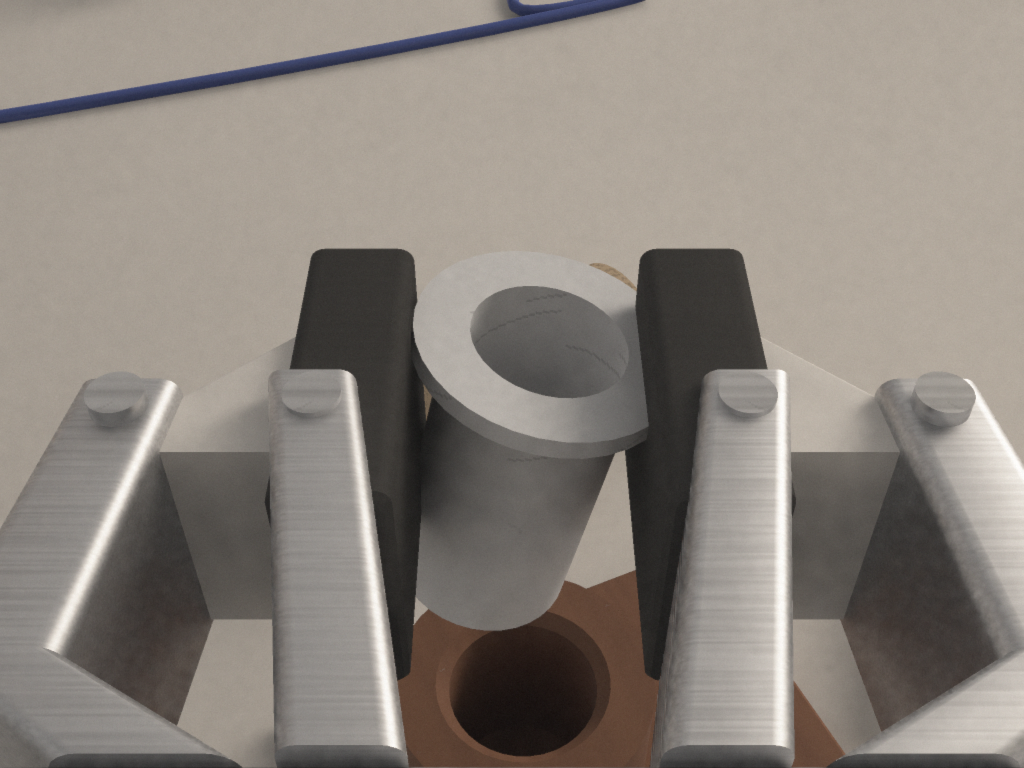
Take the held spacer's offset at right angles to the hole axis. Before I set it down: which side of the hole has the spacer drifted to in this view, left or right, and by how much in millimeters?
Left, 5 millimeters
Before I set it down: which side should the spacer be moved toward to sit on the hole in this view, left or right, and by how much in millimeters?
Right, 5 millimeters
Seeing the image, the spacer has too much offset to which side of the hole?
The left
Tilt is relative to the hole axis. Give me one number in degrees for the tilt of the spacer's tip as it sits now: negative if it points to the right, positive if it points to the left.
+11.8°
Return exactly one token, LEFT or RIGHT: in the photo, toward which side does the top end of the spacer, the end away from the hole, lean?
RIGHT
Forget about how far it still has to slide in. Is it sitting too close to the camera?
Yes
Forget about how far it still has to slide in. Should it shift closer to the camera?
No
